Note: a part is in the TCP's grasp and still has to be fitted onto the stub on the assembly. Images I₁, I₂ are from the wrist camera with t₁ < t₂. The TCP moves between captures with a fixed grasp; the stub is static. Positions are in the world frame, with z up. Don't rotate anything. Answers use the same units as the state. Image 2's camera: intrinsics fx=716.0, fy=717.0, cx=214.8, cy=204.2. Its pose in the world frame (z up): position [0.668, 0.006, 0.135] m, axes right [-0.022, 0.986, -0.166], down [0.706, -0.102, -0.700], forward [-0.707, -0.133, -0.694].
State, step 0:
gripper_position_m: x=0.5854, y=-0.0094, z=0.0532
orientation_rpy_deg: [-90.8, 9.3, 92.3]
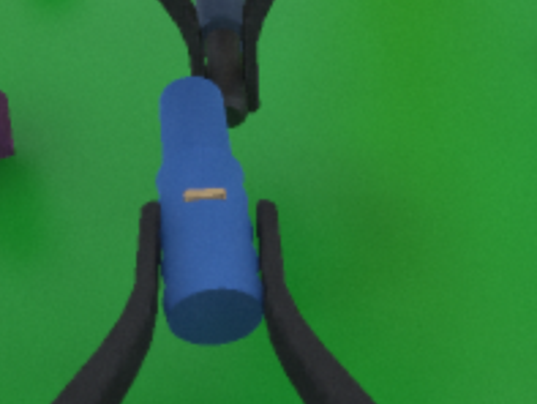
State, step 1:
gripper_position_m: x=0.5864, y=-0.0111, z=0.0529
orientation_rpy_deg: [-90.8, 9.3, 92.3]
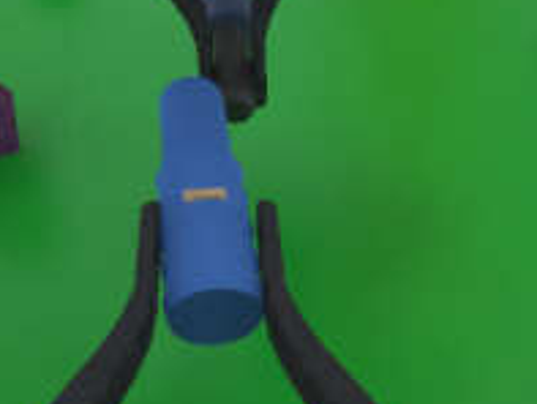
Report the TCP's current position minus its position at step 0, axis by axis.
x=0.0010, y=-0.0017, z=-0.0003
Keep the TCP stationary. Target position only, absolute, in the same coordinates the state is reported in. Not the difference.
x=0.5864, y=-0.0111, z=0.0529
